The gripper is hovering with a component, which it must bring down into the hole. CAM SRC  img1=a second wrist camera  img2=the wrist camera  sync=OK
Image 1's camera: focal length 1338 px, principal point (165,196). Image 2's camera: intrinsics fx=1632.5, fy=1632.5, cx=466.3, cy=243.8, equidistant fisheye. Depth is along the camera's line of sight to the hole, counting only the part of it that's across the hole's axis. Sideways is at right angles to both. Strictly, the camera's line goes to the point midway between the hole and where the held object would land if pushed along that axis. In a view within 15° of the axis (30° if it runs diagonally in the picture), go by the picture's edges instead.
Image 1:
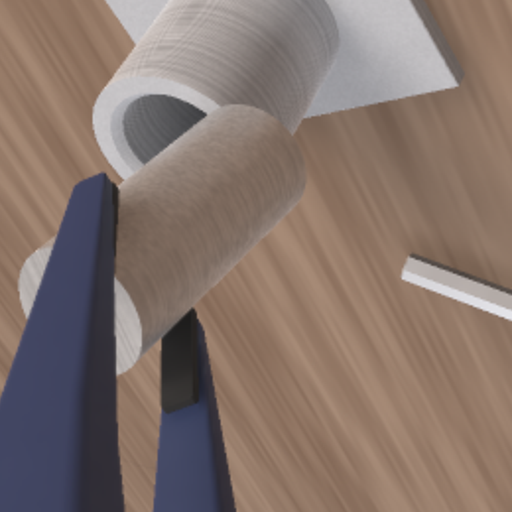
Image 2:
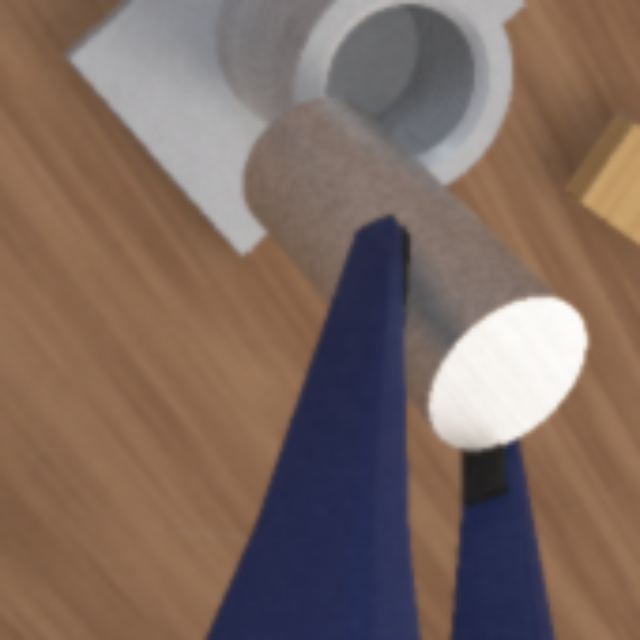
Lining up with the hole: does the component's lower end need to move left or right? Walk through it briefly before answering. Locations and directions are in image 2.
Leading end at (312,166), hole at (406,85)
Gap along the axis ≈ 4.5 mm
Pushed straight in, it lands at (301,157)
Its miss has a component of 106.8 px left
Scale that way ≈ 6.57 px/mm
Offset = 106.8 / 6.57 = 16.3 mm
Final answer: right

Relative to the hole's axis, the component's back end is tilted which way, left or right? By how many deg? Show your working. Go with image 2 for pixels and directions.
Leading end at (312,166)
50 mm back along its center line: (504,371)
If it were straight, that would be at (464,289)
The difference has a component of 48.4 px right
At about 7.92 px/mm, that's 48.4 / 7.92 = 6.1 mm
Its back end leans asin(6.1 / 50) = 7° that way, so its leading end points left
Final answer: right, 7°

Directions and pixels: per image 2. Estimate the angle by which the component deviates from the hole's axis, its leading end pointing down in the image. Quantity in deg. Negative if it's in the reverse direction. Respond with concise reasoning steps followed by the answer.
Leading end at (312,166)
50 mm back along its center line: (504,371)
If it were straight, that would be at (464,289)
The difference has a component of 96.8 px down in the image
At about 7.9 px/mm, that's 96.8 / 7.9 = 12.3 mm
Its back end leans asin(12.3 / 50) = 14° that way, so its leading end points up in the image
Final answer: -14

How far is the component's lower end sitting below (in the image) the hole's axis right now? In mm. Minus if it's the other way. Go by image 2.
8.6
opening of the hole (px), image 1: (175,150)
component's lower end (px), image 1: (249,162)
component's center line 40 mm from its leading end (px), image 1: (121,275)
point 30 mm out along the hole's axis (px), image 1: (98,266)
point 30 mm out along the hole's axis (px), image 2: (498,141)
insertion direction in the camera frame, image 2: [-0.43, -0.32, 0.85]
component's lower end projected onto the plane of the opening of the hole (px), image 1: (260,145)

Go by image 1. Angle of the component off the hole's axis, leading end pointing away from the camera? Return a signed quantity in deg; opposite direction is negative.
11

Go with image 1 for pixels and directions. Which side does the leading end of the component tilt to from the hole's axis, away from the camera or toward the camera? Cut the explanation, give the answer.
away
